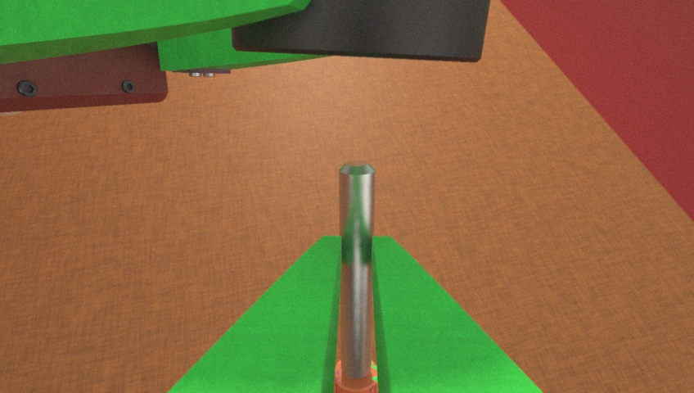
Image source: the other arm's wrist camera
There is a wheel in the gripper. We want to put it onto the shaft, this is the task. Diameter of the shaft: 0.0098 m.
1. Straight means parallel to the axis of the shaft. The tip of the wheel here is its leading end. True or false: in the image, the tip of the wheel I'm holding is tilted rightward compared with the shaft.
False

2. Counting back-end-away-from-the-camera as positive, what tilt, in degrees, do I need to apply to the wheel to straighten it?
2 degrees

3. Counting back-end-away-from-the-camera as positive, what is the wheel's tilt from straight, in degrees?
-2 degrees
